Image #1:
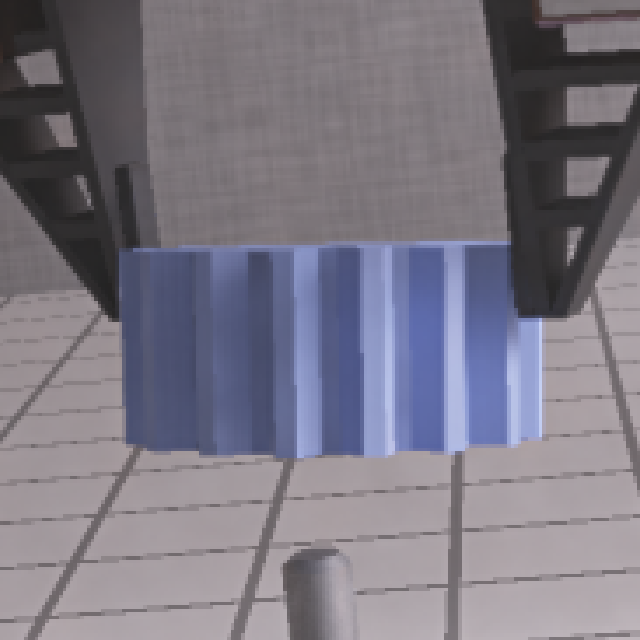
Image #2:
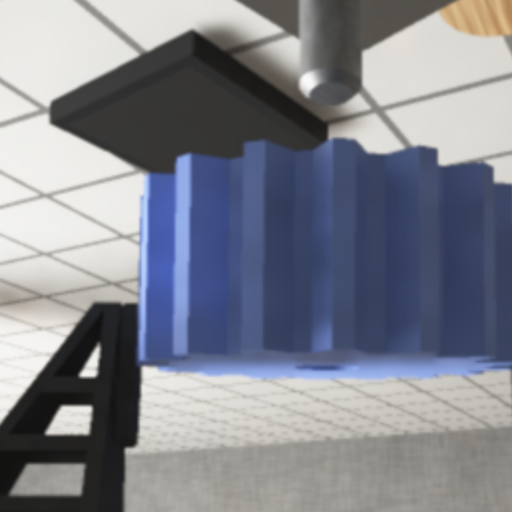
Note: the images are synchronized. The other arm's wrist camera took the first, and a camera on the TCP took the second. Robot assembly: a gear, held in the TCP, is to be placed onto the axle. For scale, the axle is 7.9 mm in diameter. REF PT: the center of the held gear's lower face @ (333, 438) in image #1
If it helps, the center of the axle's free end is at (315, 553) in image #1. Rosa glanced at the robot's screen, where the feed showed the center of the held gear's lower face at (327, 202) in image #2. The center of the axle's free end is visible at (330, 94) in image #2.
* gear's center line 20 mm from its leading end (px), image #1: (329, 256)
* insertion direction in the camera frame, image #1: [0.10, 0.95, 0.31]
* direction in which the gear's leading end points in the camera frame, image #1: [0.02, 0.98, 0.19]
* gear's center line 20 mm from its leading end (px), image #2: (326, 358)
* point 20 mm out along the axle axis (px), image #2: (331, 245)
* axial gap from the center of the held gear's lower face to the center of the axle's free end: 12 mm
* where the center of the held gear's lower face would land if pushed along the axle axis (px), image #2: (327, 117)
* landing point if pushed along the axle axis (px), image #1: (343, 540)

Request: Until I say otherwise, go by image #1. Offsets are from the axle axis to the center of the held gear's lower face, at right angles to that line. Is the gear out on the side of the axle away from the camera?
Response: Yes

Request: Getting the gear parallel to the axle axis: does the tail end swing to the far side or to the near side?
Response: near side

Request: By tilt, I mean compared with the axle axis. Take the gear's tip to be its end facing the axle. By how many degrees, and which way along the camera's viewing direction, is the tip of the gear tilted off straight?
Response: 7° toward the camera

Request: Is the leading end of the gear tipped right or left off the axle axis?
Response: left

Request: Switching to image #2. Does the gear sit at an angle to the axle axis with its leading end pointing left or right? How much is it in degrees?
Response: 0°
